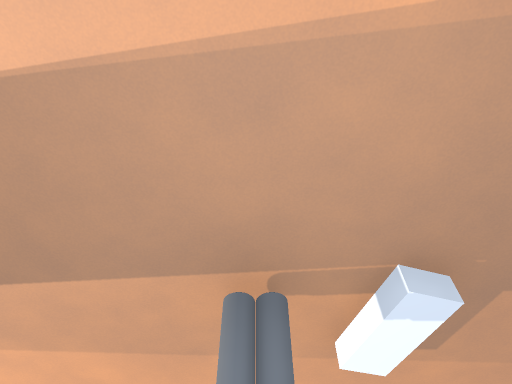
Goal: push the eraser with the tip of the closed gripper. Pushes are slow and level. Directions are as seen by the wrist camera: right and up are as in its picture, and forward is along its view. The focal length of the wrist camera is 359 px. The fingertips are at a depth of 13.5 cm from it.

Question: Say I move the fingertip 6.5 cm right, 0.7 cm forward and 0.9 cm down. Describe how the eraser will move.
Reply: It slides, and turns clockwise by about 50° (seen from above).
